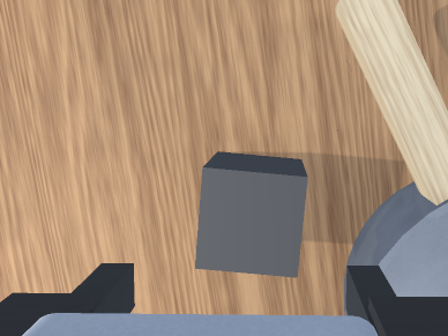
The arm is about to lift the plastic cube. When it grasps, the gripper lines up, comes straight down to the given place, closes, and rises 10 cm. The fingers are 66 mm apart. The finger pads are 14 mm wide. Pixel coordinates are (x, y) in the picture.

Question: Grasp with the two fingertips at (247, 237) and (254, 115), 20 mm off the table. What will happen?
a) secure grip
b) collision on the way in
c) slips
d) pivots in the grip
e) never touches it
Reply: b
